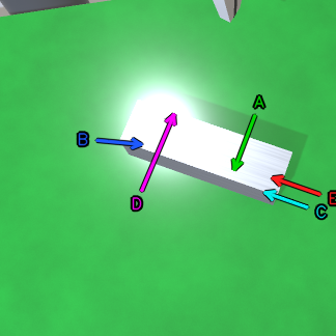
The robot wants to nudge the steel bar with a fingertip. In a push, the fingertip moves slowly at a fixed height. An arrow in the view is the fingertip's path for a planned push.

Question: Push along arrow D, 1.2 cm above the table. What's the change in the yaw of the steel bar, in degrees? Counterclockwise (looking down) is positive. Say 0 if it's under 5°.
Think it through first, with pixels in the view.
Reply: The push goes from (141, 190) to (173, 115).
In the view, it goes mostly up.
The center of mass is at (206, 153).
The push's line passes left of the center of mass.
Pushing up, left of the center of mass, turns it clockwise.
Answer: -40
